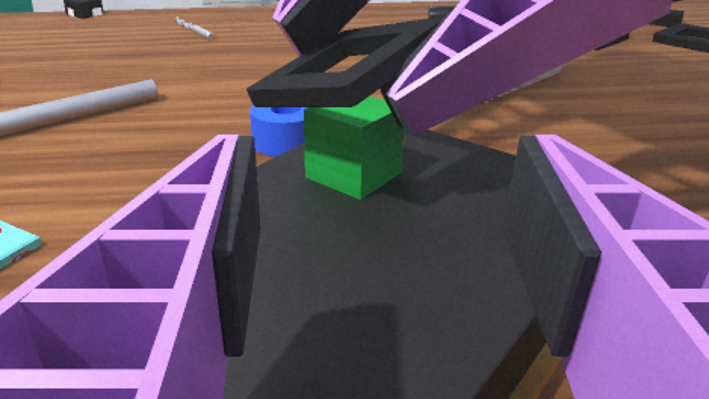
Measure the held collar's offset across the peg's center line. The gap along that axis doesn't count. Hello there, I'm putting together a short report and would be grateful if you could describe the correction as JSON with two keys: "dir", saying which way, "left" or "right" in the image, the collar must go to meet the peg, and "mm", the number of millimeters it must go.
{"dir": "right", "mm": 1}
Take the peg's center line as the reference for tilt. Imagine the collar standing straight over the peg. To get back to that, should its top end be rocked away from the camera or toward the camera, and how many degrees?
Toward the camera, 2 degrees.
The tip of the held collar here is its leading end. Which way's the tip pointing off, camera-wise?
Toward the camera.
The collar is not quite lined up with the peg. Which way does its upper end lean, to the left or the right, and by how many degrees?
To the left, 20°
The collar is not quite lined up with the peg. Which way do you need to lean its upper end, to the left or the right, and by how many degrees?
To the right, 20°
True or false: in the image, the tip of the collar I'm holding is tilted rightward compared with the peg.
True
